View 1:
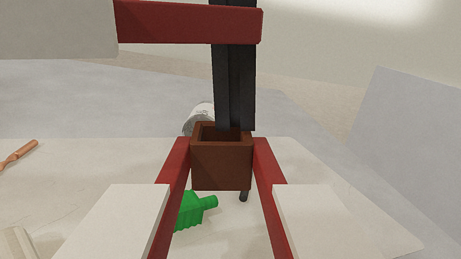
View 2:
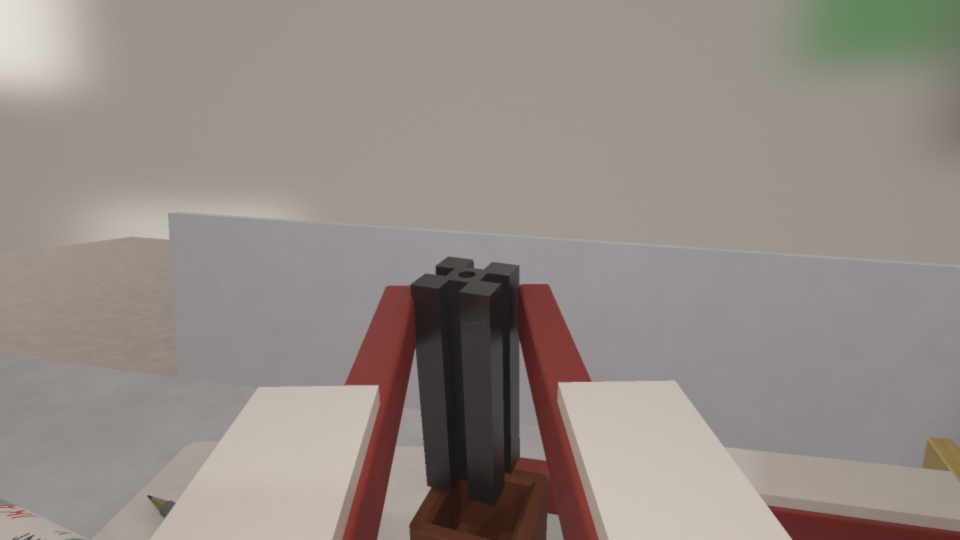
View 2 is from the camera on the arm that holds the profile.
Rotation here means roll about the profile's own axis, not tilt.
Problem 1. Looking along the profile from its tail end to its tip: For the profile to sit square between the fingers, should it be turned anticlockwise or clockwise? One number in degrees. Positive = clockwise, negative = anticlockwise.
-25
